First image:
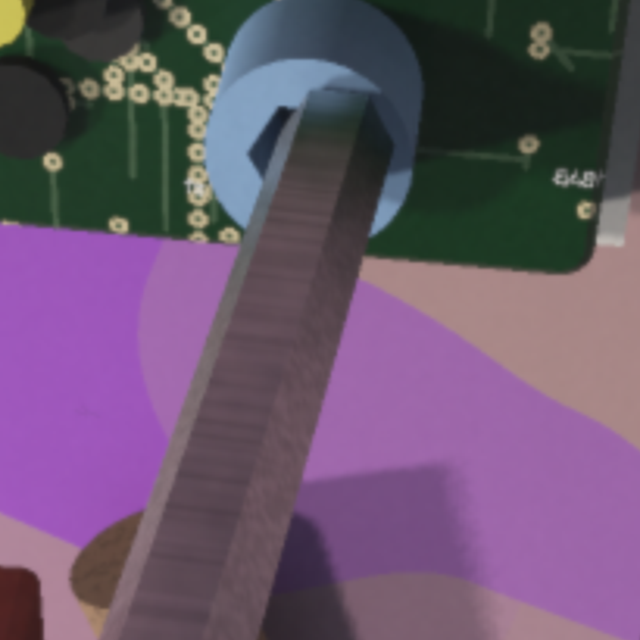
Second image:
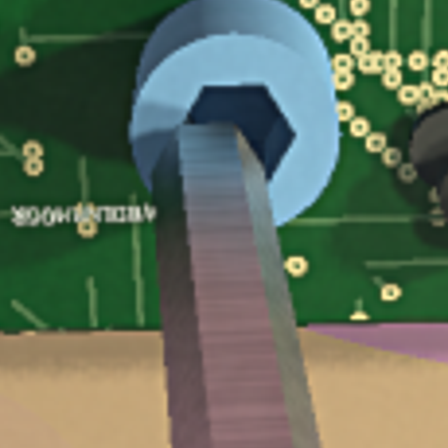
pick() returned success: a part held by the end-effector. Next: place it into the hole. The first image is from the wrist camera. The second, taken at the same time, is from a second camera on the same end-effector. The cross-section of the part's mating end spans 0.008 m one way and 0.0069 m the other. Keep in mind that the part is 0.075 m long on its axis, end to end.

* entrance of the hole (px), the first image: (308, 158)
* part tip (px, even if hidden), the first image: (338, 135)
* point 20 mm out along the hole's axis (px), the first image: (275, 313)
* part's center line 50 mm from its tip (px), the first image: (195, 585)
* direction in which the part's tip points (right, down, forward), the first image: [0.14, -0.70, 0.70]
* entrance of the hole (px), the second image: (235, 136)
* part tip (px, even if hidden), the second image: (206, 168)
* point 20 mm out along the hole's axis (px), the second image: (236, 245)
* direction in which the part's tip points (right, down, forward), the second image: [-0.07, -0.50, 0.86]
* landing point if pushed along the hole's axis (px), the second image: (206, 166)
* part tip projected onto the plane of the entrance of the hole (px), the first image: (339, 132)
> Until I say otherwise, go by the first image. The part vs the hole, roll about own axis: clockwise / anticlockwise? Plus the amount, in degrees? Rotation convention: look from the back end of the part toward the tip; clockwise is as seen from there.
0°
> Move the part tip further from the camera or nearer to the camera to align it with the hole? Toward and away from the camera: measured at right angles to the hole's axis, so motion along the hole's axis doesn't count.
further
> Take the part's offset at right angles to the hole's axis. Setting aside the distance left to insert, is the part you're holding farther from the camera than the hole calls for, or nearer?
Nearer
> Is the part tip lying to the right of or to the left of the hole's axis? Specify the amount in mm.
right, 1.8 mm
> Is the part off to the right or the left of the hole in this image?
The right
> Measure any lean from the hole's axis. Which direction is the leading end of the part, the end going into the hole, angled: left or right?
right
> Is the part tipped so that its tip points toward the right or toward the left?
Its tip points toward the right.
